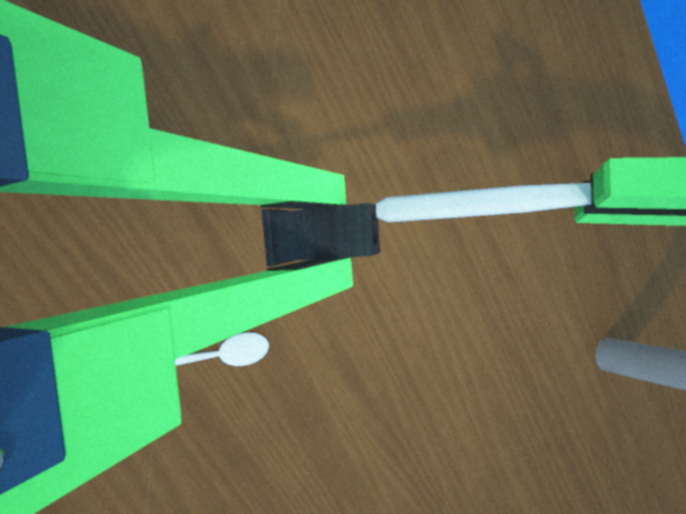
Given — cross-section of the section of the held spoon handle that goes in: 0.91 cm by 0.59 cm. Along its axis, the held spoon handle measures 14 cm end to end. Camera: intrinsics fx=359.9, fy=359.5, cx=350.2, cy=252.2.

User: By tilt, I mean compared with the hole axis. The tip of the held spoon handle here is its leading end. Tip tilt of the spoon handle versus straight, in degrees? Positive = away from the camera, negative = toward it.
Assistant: -7°

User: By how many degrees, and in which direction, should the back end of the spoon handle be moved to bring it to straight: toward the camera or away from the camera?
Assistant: 7°, toward the camera

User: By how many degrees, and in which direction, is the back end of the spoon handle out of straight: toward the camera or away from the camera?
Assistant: 7°, away from the camera

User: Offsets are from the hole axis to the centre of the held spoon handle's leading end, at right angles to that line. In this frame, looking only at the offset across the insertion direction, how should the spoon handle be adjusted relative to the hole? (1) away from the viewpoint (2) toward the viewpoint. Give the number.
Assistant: 2

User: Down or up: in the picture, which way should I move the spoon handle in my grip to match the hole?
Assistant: down

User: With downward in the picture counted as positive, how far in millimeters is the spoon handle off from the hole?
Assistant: -6.5 mm

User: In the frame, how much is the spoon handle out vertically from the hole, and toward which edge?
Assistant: 6.5 mm, toward the top edge
